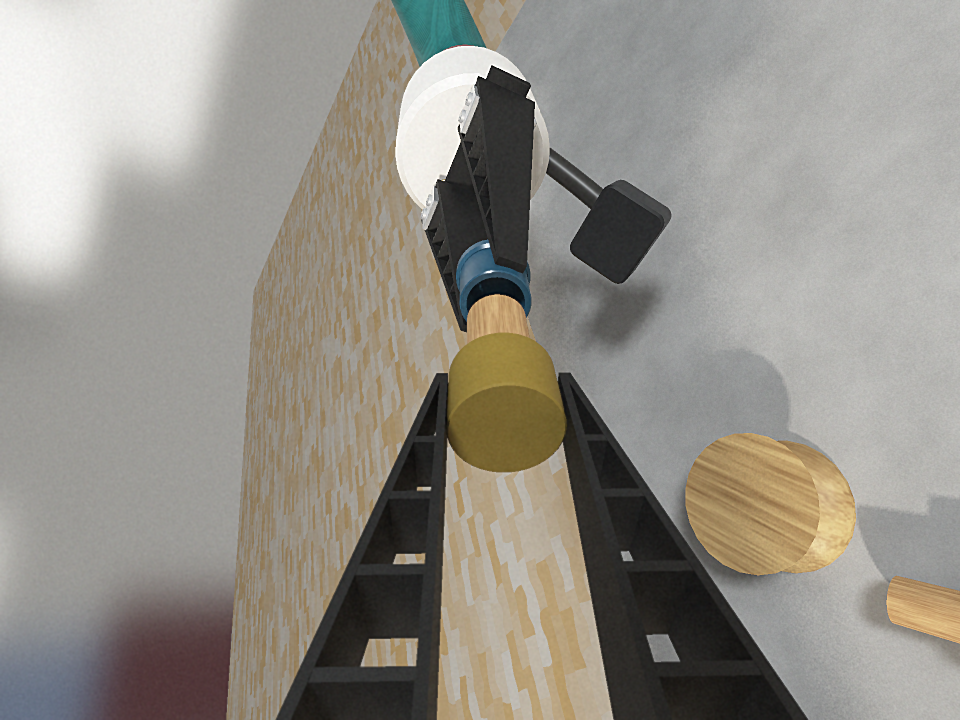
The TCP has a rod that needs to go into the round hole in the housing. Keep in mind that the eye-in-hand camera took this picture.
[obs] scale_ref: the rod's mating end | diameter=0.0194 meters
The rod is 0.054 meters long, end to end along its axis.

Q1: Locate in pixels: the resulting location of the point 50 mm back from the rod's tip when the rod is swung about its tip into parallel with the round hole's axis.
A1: x=505, y=422

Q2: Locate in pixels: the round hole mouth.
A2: x=495, y=303

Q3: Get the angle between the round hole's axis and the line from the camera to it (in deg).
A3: 29°

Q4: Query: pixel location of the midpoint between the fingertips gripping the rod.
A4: x=502, y=387

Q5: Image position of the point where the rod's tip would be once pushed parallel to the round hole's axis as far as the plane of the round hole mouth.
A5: x=495, y=311

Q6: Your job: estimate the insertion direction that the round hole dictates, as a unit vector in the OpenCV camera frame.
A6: [-0.02, -0.57, 0.82]

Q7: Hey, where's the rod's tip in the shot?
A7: x=496, y=320

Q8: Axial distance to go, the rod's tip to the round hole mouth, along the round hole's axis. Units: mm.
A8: 6.5 mm

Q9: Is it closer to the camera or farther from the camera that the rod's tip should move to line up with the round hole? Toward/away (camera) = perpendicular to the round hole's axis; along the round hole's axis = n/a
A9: closer

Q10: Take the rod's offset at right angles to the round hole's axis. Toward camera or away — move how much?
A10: 2.8 mm toward the camera.

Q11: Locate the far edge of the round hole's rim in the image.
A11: x=497, y=328

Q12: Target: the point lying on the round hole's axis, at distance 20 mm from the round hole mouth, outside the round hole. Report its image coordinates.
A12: x=498, y=335
